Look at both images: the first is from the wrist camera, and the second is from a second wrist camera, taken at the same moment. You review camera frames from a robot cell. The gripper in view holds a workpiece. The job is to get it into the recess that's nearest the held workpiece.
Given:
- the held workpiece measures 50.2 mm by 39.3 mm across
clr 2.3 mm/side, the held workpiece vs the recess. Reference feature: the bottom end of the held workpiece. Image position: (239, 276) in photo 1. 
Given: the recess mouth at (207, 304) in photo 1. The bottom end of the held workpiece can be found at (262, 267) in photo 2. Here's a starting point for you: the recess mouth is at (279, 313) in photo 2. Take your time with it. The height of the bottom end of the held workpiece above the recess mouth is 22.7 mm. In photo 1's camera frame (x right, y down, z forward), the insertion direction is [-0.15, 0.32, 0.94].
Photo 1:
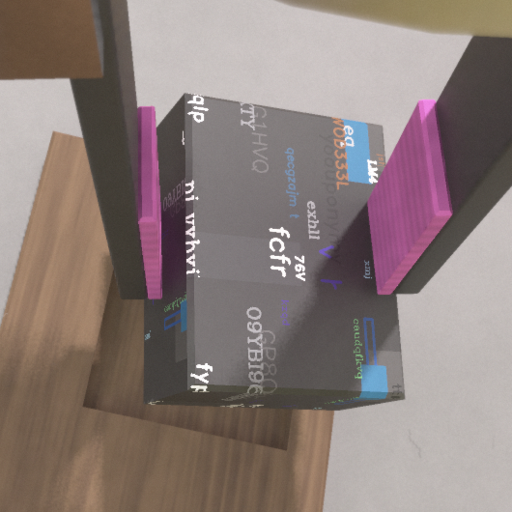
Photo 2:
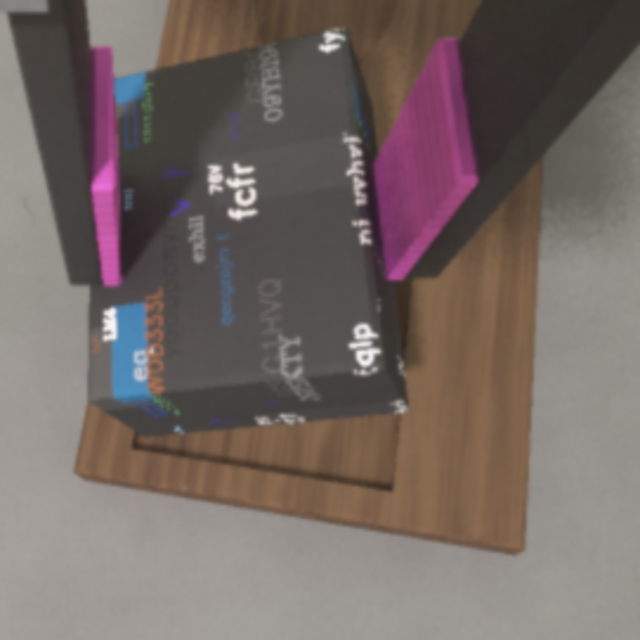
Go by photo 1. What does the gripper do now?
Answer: Tilt the workpiece's back end 11.2° left and 2.4° up in the image, pivoting on its leading end. Turn it 11.6° clockwise, as seen from its back end. Move the workpiece 1.6 mm left. Then guide it straight in.
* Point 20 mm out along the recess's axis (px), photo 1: (227, 278)
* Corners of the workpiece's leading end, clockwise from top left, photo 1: (147, 148), (317, 172), (330, 406), (146, 399)
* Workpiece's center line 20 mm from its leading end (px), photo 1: (287, 249)
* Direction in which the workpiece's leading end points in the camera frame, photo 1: [-0.33, 0.26, 0.90]
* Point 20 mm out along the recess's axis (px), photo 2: (274, 275)
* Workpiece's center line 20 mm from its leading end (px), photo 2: (226, 215)
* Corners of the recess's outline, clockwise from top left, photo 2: (184, 162), (421, 184), (393, 492), (130, 449)
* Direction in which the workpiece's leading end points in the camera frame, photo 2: [0.37, 0.40, 0.84]
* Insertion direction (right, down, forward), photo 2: [0.18, 0.38, 0.91]
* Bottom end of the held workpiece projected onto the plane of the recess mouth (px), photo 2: (270, 312)
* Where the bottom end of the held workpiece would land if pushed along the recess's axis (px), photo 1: (215, 306)
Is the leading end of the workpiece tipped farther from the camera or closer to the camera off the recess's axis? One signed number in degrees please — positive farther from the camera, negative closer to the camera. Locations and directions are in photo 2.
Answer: -3.5
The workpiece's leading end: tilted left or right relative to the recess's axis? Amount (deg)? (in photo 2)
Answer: Right, 10.9°
